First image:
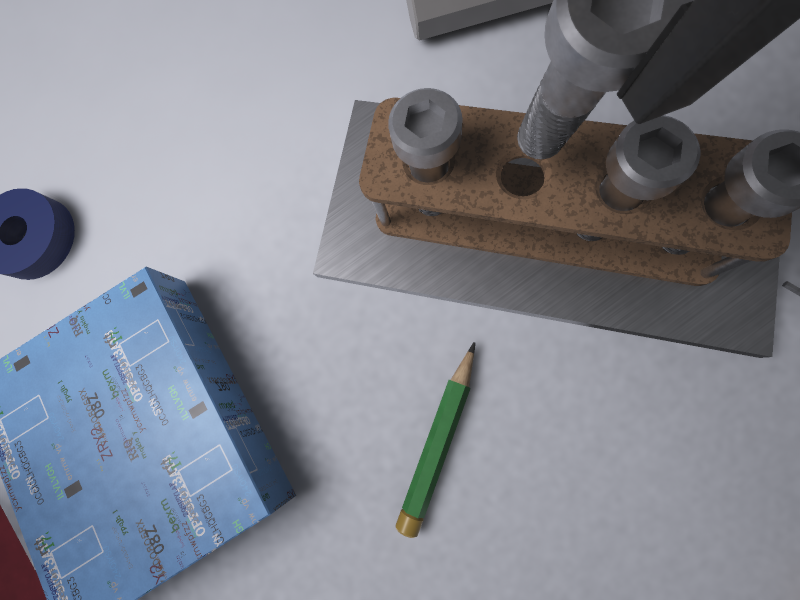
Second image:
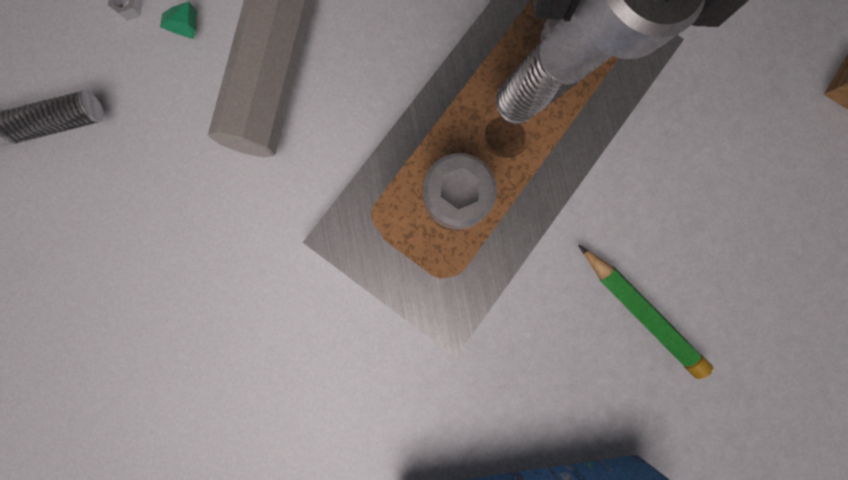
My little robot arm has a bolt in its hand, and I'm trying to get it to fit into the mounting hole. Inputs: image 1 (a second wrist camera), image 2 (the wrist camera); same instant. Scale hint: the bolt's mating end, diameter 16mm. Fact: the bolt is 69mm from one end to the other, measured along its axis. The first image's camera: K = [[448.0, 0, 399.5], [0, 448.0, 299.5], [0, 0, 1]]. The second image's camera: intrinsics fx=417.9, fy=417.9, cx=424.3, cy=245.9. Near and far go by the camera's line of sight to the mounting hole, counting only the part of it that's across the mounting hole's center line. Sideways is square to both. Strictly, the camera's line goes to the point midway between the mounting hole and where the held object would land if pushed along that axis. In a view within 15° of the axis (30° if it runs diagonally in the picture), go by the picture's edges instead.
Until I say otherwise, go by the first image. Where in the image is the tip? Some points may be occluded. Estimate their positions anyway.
[540, 137]
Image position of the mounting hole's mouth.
[523, 173]
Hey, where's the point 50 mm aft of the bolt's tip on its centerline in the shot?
[592, 54]
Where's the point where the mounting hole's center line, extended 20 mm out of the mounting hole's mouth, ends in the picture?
[533, 146]
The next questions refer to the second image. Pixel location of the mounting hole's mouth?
[506, 132]
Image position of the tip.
[515, 102]
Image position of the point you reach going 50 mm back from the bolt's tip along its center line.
[599, 24]
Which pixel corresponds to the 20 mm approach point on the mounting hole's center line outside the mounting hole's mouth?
[518, 112]
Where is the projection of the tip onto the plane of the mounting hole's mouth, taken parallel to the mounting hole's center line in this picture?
[502, 125]
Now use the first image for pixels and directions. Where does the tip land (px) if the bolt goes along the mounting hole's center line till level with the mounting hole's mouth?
[529, 166]
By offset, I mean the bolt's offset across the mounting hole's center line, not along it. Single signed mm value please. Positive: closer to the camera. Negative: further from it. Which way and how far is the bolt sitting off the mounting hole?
-3.3
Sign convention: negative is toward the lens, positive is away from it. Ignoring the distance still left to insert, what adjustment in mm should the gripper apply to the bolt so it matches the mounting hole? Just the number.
-3.3
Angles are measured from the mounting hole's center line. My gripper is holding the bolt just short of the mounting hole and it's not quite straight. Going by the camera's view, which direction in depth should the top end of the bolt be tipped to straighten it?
Away from the camera
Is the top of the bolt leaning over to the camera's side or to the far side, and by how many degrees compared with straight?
To the camera's side, 9 degrees.
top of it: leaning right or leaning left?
right
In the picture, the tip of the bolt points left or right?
left
